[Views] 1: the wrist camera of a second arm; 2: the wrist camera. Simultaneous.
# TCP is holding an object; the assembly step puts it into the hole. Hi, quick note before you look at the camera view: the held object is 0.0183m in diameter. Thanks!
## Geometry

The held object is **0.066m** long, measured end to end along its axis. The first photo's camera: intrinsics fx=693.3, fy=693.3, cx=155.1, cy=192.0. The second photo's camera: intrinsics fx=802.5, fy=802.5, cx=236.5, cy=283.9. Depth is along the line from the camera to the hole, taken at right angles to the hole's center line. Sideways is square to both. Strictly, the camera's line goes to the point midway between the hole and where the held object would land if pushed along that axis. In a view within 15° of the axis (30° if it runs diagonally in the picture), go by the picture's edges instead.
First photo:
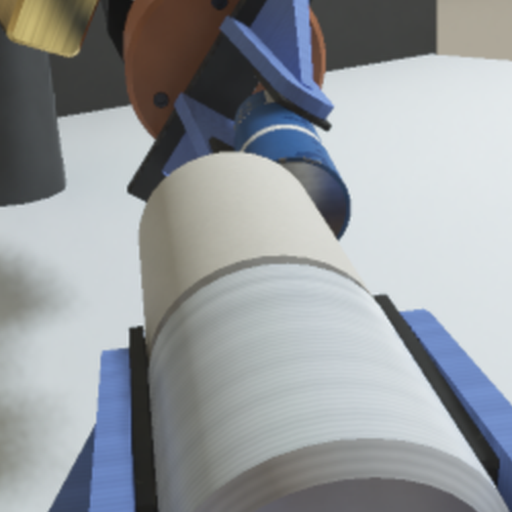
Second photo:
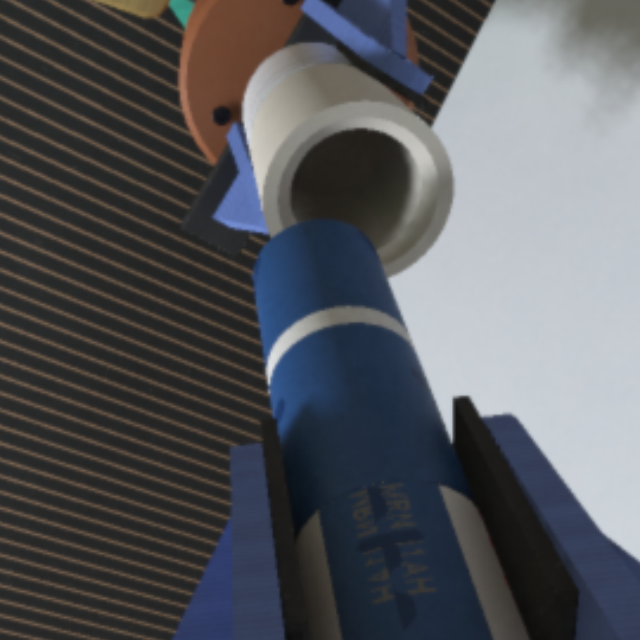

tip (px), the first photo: (294, 211)
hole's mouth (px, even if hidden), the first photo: (226, 235)
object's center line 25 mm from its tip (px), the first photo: (282, 169)
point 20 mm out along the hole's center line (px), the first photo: (210, 185)
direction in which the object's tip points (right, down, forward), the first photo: [-0.10, 0.31, -0.95]
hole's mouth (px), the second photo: (358, 197)
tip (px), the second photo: (315, 272)
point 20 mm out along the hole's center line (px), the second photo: (387, 249)
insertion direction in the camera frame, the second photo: [-0.04, -0.41, 0.91]
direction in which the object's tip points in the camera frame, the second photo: [-0.07, -0.57, 0.82]
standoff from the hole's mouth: 4 mm
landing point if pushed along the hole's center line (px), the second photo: (312, 261)
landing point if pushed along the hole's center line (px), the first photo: (300, 222)
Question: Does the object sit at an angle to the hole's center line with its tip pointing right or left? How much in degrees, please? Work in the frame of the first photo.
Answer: 6° left
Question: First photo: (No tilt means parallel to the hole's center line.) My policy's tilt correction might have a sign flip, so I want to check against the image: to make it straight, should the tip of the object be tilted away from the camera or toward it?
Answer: The tip should be tilted away from the camera.
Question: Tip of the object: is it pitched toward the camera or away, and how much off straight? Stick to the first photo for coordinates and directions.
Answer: Toward, 9°
